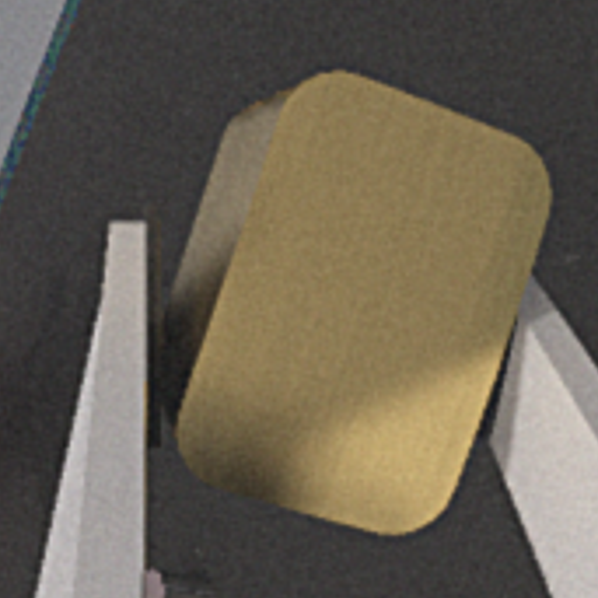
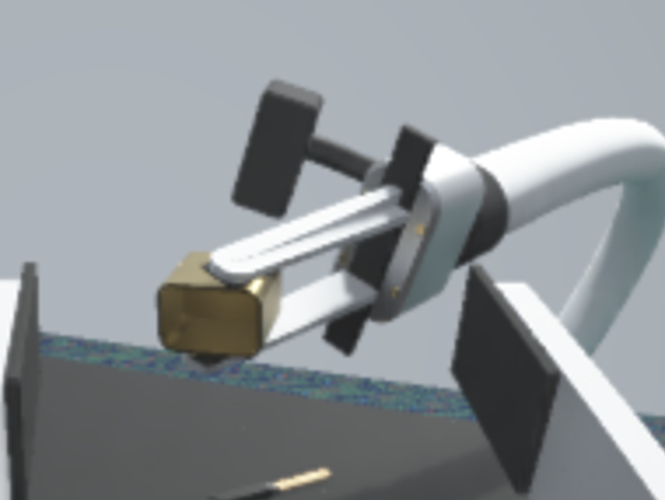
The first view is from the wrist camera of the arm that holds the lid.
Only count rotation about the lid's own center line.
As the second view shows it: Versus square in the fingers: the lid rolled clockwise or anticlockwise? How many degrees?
19° anticlockwise

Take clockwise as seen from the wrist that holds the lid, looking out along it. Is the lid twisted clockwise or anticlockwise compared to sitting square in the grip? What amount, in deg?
19° clockwise

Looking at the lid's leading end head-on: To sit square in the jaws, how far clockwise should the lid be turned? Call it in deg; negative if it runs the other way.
19

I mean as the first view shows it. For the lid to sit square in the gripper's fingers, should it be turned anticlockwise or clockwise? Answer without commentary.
anticlockwise

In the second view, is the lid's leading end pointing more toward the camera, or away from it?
toward
